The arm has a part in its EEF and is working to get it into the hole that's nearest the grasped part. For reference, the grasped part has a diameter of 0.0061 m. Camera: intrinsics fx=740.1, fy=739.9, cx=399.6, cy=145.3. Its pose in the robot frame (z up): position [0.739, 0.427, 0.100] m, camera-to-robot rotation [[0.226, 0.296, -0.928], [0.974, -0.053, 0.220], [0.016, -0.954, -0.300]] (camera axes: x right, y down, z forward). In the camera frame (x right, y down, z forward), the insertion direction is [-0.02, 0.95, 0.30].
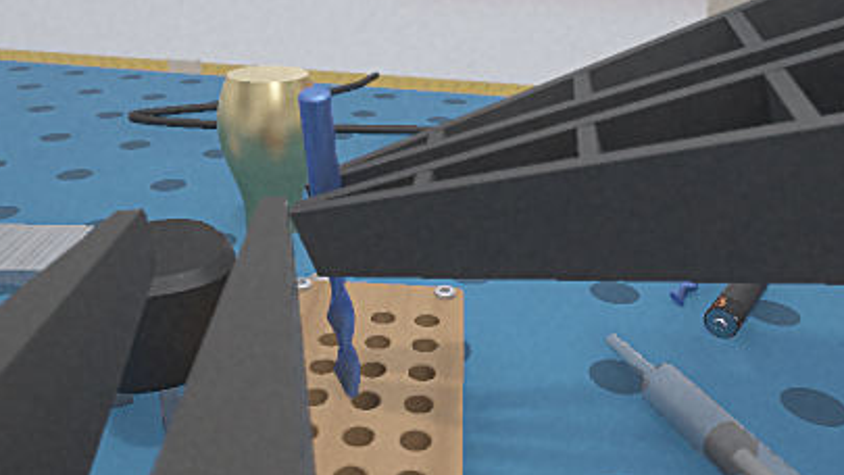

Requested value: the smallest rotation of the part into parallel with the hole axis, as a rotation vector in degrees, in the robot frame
[-6, -8, 0]

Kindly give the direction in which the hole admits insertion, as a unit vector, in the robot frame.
[0.00, 0.00, -1.00]

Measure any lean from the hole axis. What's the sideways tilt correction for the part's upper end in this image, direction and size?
Right, 5°

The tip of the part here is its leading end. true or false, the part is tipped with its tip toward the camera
false

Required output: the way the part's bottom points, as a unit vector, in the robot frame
[-0.14, 0.11, -0.98]

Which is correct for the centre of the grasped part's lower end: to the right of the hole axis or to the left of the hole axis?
left

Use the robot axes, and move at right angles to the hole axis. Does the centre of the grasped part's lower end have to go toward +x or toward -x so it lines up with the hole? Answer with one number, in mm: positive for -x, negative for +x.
-1
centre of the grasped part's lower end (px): (349, 389)
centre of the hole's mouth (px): (365, 399)
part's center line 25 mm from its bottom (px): (339, 301)
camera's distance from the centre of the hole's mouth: 17.8 cm
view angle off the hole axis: 54°
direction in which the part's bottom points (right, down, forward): [0.06, 0.89, 0.45]
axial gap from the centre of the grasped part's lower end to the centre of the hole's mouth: 2 mm
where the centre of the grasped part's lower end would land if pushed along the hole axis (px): (349, 398)
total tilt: 10°
